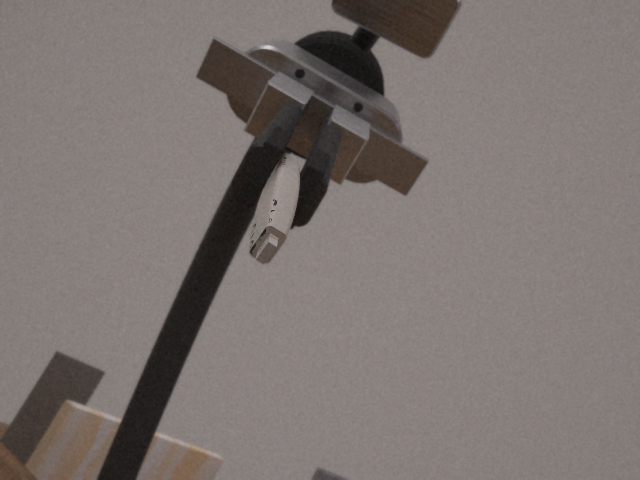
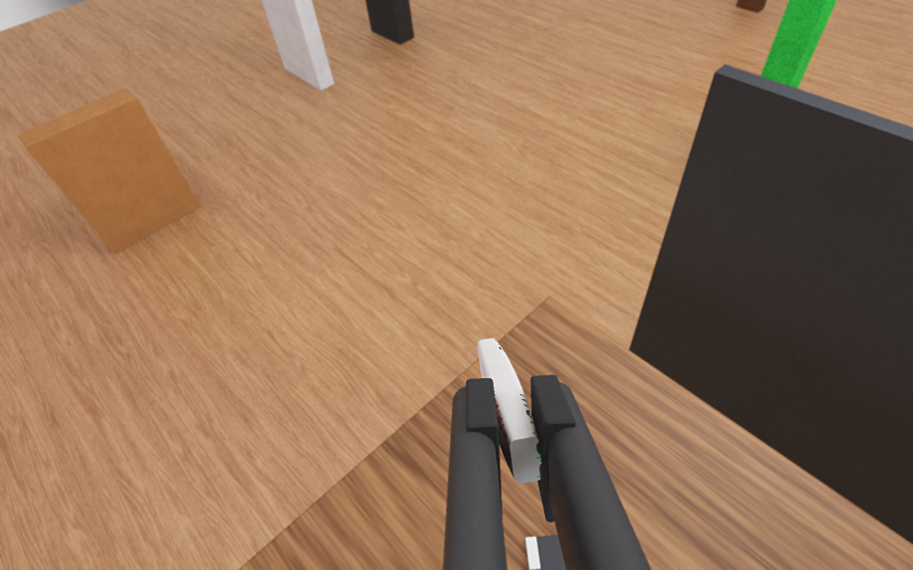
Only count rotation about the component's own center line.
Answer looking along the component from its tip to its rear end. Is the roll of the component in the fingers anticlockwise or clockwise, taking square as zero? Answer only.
clockwise

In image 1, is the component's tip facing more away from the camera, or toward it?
toward

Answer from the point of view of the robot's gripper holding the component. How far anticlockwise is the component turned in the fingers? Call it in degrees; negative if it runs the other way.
5

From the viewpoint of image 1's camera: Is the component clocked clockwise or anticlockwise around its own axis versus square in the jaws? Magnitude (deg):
clockwise, 5 degrees
